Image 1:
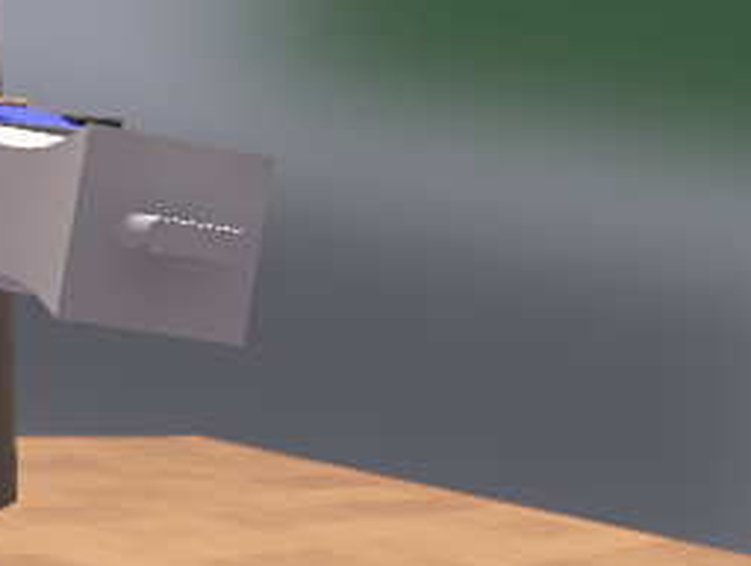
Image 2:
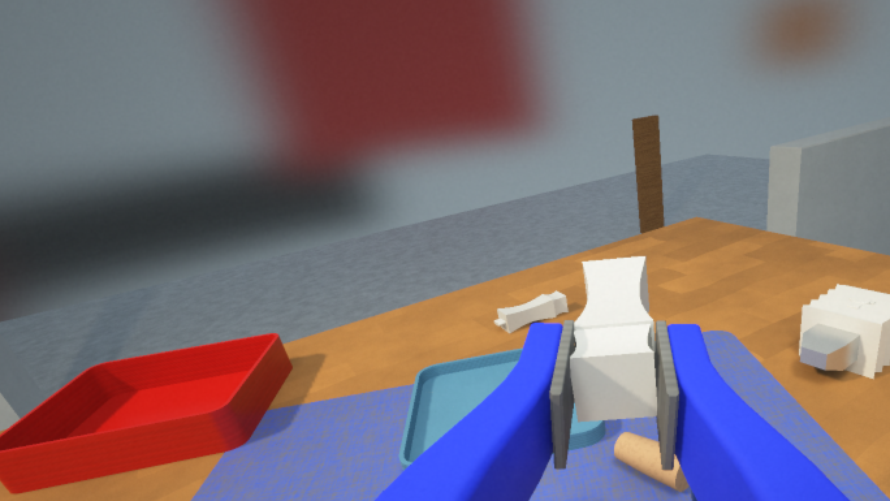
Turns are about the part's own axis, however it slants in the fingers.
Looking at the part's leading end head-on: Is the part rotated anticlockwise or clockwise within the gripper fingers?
clockwise
